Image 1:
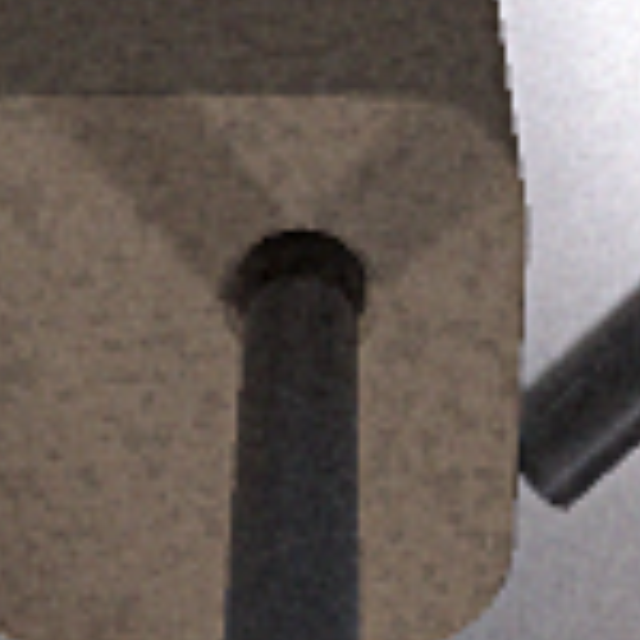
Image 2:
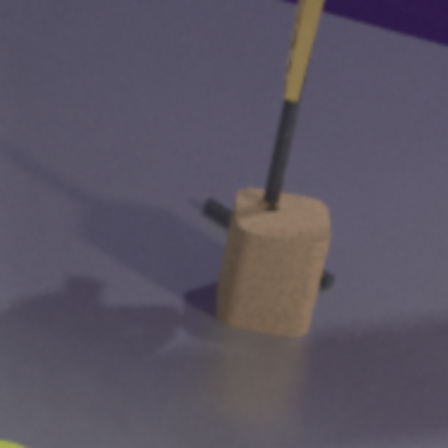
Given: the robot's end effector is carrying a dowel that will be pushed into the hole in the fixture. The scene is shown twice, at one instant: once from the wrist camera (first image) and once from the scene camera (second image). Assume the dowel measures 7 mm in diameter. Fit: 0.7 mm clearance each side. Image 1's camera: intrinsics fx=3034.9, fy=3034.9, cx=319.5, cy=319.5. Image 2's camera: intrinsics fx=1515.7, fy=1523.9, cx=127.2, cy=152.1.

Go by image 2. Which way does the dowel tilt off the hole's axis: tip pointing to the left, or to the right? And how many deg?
0°
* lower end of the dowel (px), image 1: x=299, y=328
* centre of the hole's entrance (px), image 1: x=300, y=296
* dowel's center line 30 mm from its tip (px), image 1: x=293, y=582
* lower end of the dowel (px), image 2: x=270, y=199
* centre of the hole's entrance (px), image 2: x=267, y=206
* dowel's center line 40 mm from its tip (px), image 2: x=289, y=114
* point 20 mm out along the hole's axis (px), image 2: x=276, y=164
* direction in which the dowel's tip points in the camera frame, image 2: [-0.14, 0.87, 0.46]
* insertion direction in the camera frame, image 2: [-0.14, 0.87, 0.46]
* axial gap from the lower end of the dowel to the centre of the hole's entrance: 3.1 mm
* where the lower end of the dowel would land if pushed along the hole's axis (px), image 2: x=269, y=206
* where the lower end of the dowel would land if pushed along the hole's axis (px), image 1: x=300, y=306

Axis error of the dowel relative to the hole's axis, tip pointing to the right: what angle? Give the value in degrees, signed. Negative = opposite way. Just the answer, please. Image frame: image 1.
0
